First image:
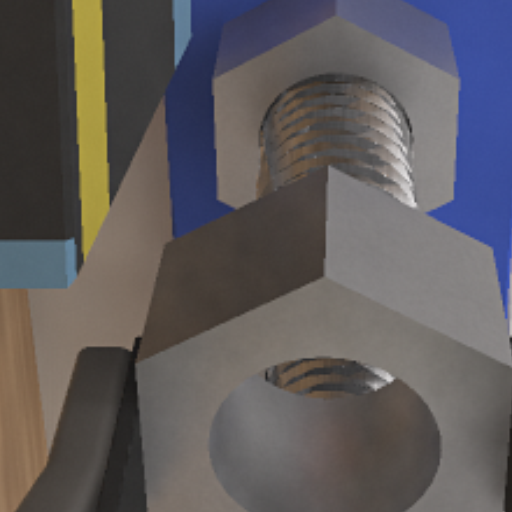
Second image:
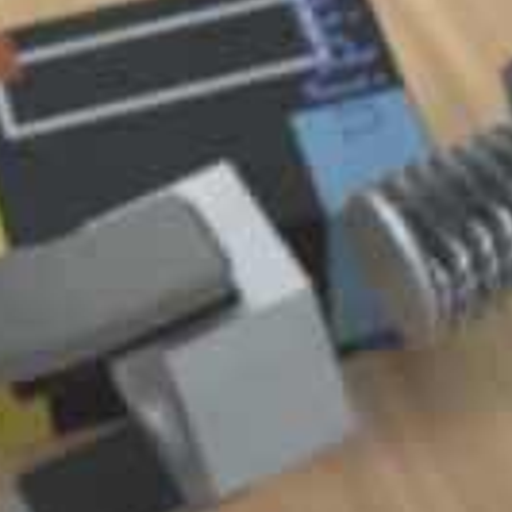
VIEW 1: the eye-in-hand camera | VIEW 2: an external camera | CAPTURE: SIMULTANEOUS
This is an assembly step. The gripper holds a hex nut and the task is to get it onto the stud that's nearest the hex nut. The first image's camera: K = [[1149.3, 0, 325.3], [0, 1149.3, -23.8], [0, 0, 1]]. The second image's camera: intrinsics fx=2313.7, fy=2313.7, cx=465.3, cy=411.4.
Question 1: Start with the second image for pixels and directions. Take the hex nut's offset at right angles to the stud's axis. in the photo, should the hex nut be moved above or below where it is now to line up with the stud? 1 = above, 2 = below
2
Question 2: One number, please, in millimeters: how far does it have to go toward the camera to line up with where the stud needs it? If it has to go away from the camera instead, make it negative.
+2.7 mm
